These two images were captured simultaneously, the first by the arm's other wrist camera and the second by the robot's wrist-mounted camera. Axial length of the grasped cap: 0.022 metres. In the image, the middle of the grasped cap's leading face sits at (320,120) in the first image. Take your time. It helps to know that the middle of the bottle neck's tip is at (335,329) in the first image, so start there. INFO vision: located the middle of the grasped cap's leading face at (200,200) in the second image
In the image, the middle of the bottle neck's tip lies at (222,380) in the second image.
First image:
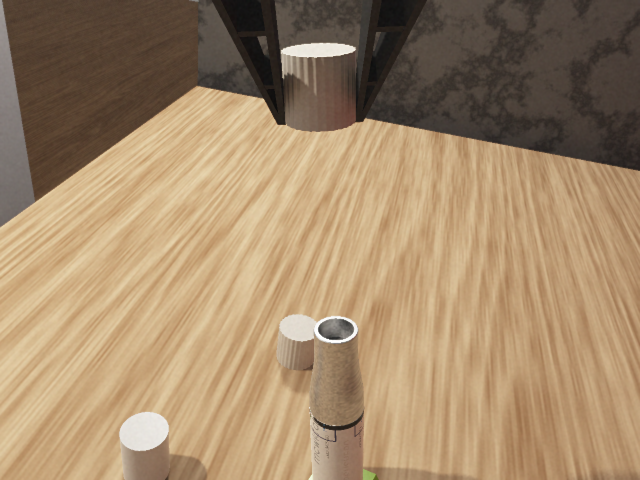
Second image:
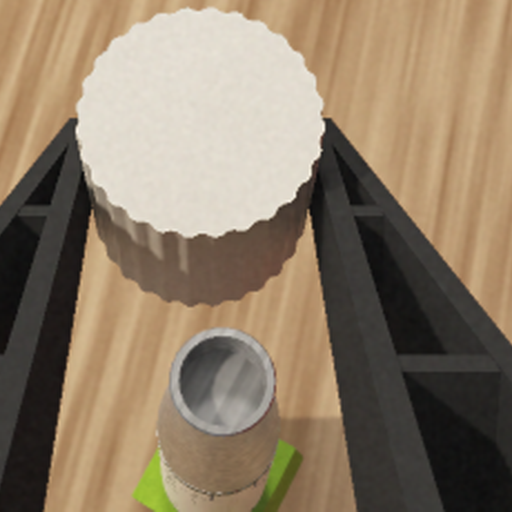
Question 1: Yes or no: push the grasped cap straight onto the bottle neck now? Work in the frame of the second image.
No. Move the grasped cap 4 mm to the right. Then slide it straight on.
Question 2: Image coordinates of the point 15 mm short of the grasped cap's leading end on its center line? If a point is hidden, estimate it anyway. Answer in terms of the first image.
(319,72)
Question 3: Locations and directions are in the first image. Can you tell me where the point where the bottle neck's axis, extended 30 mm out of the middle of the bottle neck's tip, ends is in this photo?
(335,261)
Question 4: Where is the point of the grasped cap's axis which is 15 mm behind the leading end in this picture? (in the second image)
(200,145)
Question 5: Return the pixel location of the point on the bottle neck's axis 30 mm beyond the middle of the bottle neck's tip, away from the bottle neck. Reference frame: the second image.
(227,330)
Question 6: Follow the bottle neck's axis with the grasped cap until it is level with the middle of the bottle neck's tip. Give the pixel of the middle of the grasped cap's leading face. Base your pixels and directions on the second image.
(197,380)
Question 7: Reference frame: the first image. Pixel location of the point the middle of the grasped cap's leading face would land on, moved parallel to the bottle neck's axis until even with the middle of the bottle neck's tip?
(325,329)
